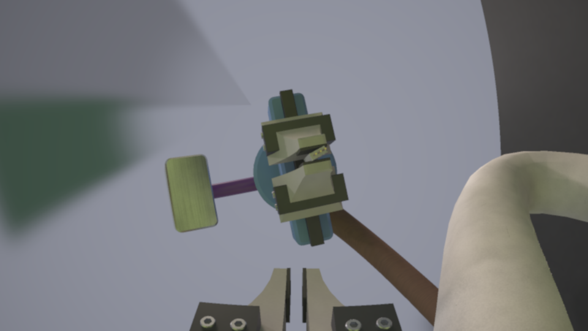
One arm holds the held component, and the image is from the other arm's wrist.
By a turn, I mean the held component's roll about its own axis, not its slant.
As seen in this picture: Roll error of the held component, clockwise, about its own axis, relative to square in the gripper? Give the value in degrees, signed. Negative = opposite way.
-18
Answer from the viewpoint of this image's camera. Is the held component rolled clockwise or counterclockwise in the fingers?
Counterclockwise
